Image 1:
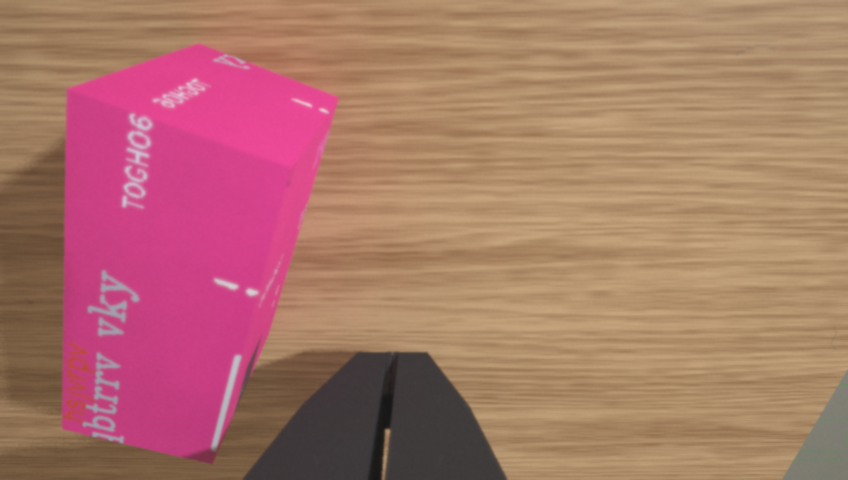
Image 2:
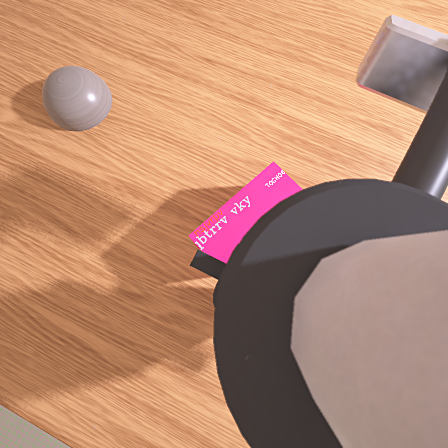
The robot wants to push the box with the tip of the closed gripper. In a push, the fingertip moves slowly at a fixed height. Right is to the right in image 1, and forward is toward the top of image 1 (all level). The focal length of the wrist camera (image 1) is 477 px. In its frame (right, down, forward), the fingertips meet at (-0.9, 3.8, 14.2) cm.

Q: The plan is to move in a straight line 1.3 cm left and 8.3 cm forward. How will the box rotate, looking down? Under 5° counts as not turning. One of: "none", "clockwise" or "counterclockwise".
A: counterclockwise

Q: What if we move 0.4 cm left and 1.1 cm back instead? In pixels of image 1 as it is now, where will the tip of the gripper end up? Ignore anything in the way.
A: (380, 394)

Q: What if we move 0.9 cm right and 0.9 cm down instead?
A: (424, 347)
